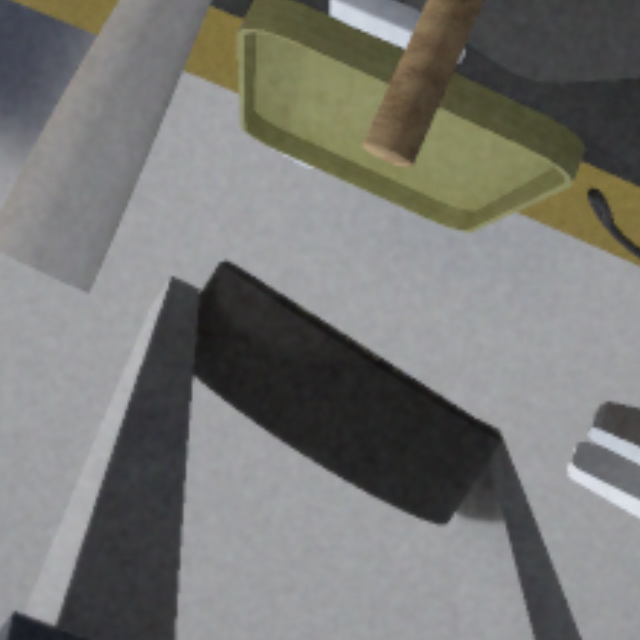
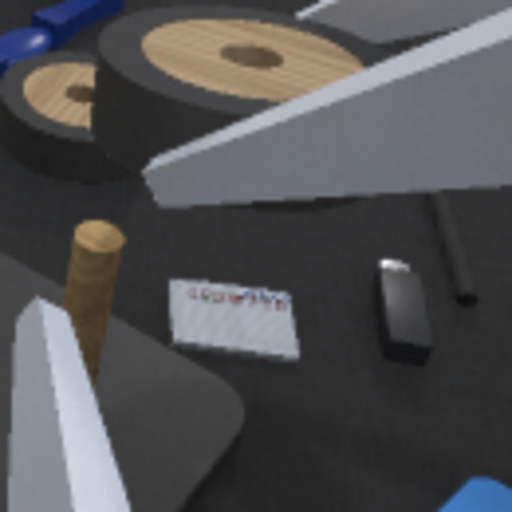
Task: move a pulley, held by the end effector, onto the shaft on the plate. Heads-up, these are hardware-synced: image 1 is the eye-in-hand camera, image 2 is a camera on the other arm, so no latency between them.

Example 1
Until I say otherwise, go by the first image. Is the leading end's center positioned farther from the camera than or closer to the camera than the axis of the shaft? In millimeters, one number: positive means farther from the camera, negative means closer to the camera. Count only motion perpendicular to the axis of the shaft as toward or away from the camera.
-20
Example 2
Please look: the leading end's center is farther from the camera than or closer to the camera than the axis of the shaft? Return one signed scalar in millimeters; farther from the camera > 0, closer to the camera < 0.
-20
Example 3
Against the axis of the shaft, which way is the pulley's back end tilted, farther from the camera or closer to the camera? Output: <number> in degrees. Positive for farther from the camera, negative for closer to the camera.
+3
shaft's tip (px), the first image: (387, 155)
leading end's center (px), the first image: (363, 347)
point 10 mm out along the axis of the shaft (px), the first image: (365, 205)
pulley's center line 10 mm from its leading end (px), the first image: (328, 401)
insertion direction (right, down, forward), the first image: [0.41, -0.90, 0.14]
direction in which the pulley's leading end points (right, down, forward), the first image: [0.54, -0.84, 0.08]
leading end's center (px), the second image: (237, 140)
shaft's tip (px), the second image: (99, 236)
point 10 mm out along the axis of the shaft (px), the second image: (106, 196)
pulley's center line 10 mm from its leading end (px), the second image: (246, 88)
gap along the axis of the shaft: 34 mm
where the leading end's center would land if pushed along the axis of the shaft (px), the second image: (201, 285)
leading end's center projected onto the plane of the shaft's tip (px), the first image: (448, 153)
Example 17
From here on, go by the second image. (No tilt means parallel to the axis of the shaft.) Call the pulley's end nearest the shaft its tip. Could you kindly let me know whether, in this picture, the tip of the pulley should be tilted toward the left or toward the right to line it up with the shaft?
The tip should be tilted toward the left.
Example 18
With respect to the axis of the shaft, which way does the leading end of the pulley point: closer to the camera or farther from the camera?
closer
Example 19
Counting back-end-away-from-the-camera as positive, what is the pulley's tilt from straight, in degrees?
8 degrees
